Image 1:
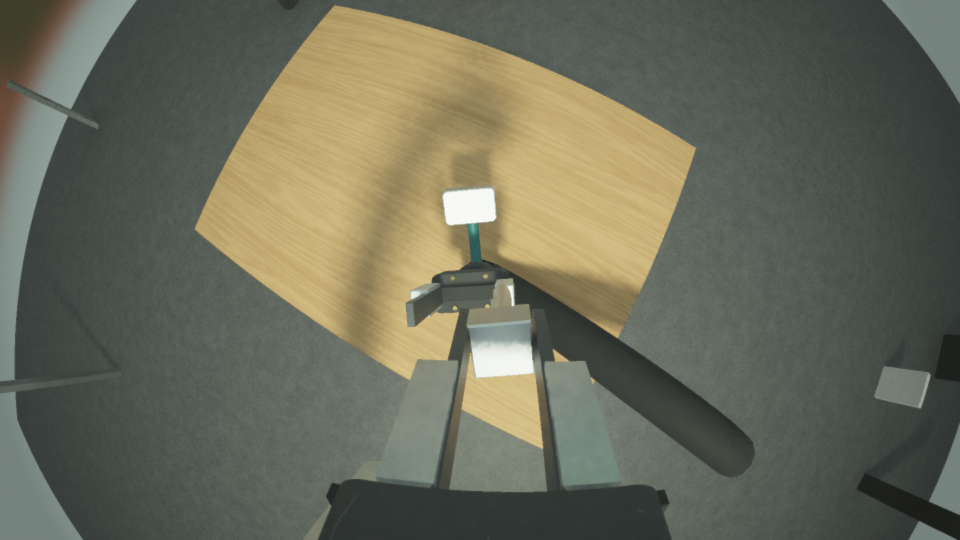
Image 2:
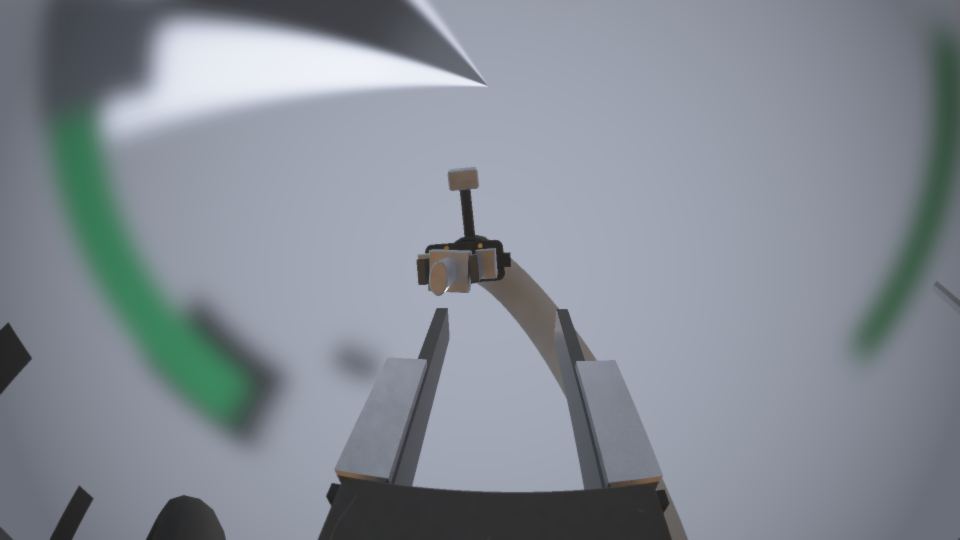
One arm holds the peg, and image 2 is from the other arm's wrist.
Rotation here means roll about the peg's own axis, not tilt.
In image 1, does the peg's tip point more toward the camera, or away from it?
away
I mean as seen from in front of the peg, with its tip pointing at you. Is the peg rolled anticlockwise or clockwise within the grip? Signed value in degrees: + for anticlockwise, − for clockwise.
-6
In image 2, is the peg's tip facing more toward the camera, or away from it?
toward
